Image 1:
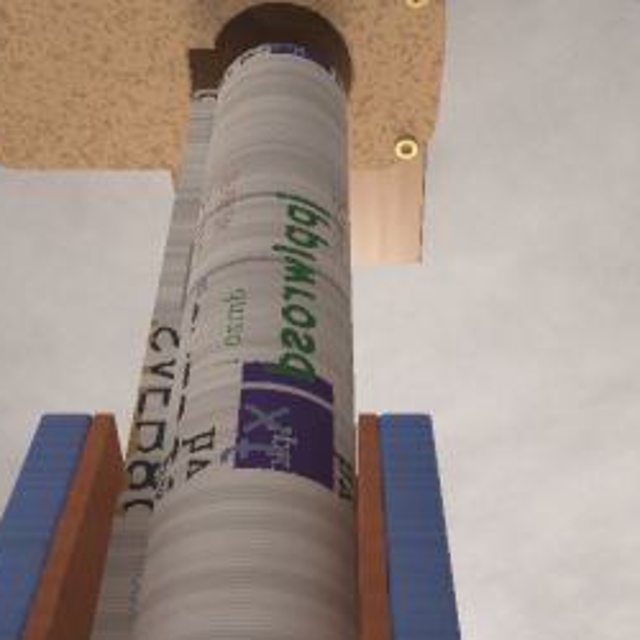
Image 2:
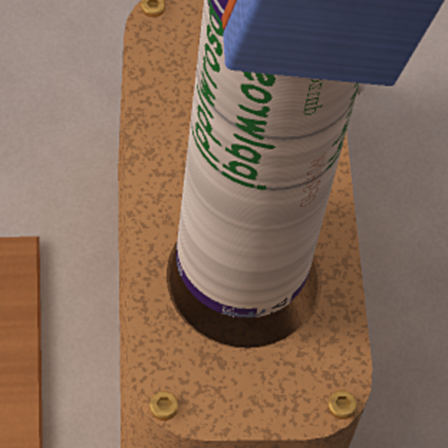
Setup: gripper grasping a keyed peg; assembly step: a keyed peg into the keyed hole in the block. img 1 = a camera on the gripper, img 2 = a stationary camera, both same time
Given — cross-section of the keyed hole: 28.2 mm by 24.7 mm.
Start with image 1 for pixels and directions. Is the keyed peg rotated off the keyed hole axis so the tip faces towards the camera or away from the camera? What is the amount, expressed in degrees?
0°
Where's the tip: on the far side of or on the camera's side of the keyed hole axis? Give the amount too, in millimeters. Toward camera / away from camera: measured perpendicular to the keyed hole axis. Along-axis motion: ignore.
far side, 0.8 mm
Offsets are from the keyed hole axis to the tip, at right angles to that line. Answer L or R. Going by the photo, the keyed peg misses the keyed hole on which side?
R
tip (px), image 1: [282, 105]
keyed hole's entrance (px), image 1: [281, 74]
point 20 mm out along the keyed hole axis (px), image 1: [276, 137]
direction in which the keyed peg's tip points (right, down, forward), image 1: [0.00, -0.75, 0.66]
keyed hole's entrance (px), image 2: [244, 277]
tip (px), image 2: [243, 255]
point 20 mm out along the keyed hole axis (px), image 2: [255, 218]
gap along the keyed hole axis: 8.7 mm
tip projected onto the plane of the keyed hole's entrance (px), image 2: [238, 280]
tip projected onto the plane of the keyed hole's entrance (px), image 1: [284, 79]
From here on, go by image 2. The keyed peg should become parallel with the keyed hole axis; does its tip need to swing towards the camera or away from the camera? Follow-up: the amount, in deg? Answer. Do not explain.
0°
